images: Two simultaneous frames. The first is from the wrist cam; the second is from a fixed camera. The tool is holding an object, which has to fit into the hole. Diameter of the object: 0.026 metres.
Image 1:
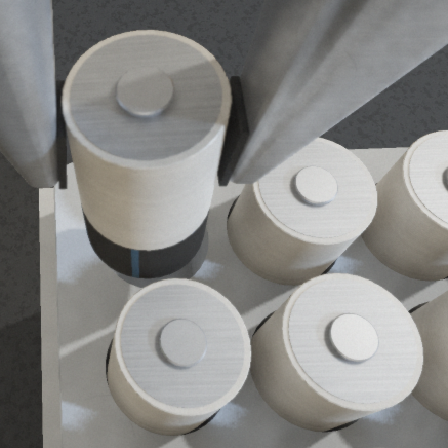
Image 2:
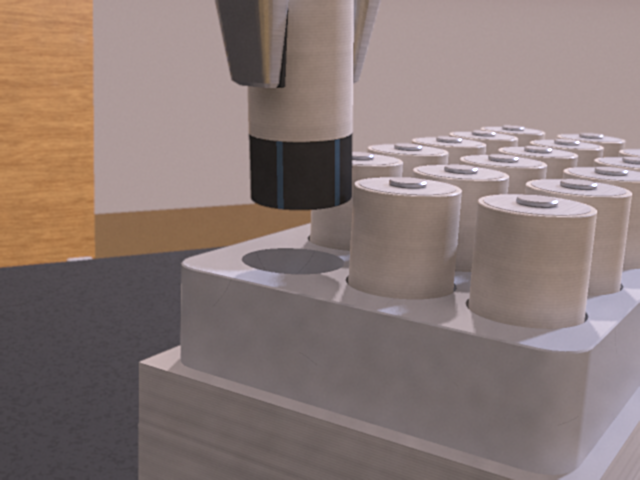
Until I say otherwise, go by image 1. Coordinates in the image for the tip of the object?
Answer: (144, 222)
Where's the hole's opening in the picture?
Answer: (152, 235)
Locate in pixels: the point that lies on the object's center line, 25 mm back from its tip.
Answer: (144, 169)
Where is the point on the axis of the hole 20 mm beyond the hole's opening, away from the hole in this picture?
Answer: (161, 201)
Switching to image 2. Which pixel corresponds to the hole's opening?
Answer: (293, 260)
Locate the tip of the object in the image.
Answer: (301, 197)
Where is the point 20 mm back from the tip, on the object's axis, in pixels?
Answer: (300, 120)
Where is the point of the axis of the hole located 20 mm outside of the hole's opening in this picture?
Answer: (296, 186)
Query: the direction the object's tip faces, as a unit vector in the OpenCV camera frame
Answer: [0.00, 0.96, 0.28]
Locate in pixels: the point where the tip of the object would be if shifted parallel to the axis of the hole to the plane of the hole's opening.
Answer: (298, 266)
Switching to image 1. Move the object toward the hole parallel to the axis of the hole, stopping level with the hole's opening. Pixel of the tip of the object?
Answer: (138, 252)
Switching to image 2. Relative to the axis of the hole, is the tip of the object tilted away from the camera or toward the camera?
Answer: Away
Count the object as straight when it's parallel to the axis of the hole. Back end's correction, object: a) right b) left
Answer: a
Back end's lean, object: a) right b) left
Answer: b
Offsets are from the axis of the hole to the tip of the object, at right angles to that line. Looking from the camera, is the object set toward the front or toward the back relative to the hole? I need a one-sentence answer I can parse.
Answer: It is set toward the front.
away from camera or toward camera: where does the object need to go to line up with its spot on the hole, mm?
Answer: away from camera, 5.6 mm
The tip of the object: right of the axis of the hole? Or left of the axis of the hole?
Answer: Right
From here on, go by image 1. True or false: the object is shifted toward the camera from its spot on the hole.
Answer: True
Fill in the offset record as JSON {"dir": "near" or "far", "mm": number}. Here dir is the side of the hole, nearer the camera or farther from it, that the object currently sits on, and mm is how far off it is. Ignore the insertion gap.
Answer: {"dir": "near", "mm": 5.2}
